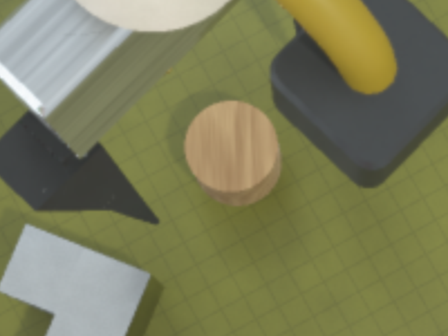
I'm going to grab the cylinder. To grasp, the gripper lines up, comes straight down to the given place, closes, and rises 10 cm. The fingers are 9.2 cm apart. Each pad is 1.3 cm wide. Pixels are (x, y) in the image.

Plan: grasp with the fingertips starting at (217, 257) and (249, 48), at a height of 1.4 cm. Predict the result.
It's held firmly, and lifts cleanly.
